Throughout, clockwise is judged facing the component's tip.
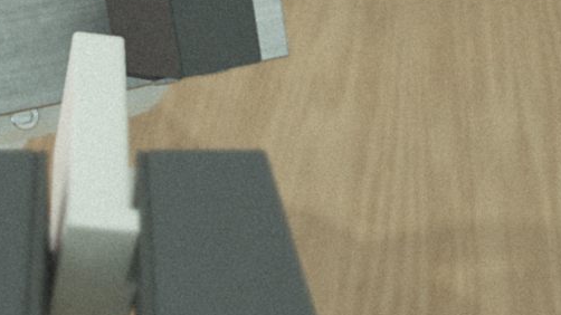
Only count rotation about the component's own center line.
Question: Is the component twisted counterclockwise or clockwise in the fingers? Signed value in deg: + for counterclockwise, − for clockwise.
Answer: +8
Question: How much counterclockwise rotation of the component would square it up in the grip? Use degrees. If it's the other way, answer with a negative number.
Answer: -8
